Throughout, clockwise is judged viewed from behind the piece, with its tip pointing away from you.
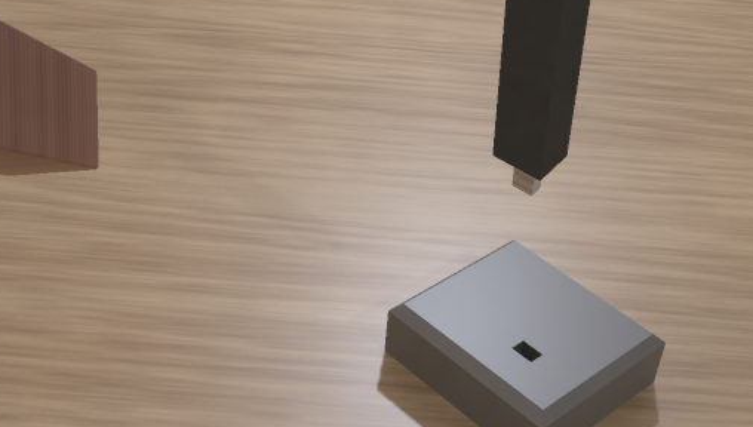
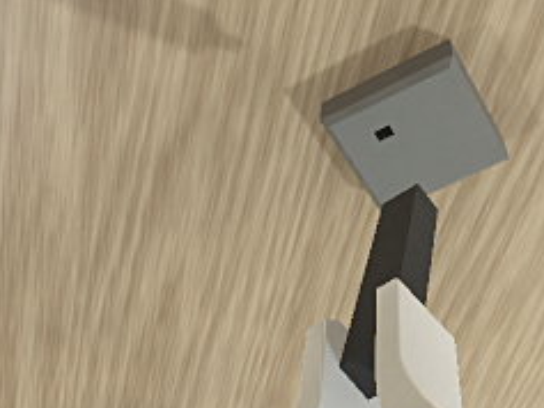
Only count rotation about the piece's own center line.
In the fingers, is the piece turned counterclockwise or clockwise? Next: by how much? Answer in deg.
0°
